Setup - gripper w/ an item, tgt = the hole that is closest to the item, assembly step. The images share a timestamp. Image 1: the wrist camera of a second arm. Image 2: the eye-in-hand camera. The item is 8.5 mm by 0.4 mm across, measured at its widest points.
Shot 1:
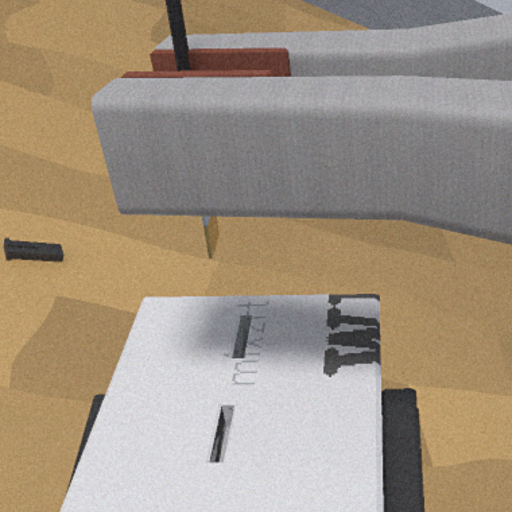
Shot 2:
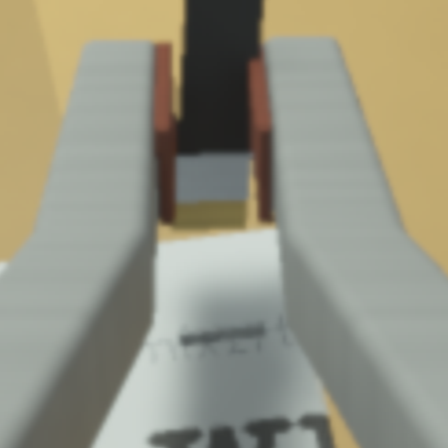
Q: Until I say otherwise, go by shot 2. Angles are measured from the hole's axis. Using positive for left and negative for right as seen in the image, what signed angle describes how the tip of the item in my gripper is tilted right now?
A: 10°

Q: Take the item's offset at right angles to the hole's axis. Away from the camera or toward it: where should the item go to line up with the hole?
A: Toward it

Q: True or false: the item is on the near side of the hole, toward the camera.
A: False

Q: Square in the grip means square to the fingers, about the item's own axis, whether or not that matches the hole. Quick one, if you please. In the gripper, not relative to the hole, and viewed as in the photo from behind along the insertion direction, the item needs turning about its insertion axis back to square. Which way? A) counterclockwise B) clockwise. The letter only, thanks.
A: B

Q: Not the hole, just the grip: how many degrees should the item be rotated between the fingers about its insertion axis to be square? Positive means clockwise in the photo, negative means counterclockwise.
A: 8°

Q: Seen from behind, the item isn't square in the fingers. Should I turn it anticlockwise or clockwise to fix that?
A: clockwise

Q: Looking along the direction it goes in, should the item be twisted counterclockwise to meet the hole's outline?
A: No.

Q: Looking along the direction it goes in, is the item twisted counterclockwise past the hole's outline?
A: Yes.
